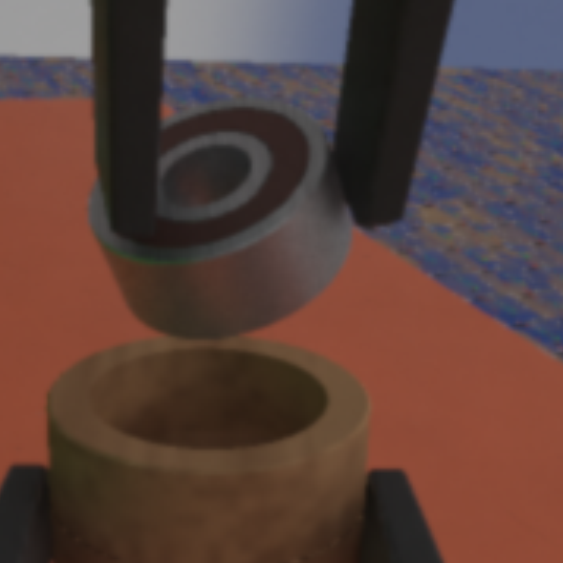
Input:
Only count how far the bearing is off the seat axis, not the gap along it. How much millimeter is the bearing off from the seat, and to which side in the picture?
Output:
2.9 mm to the right

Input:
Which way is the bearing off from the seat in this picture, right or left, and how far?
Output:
Right, 2.9 mm

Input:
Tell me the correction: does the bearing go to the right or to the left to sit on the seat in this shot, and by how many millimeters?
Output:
To the left, 2.9 millimeters

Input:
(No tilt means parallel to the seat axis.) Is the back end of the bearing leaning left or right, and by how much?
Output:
Left, 17°

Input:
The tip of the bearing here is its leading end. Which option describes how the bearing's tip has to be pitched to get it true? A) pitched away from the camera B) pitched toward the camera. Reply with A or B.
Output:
B

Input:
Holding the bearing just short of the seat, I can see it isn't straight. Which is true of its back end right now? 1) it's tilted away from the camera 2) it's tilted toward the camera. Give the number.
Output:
2

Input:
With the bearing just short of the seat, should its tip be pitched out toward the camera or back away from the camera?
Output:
Out toward the camera

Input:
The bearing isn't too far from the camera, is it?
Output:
Yes, it is.
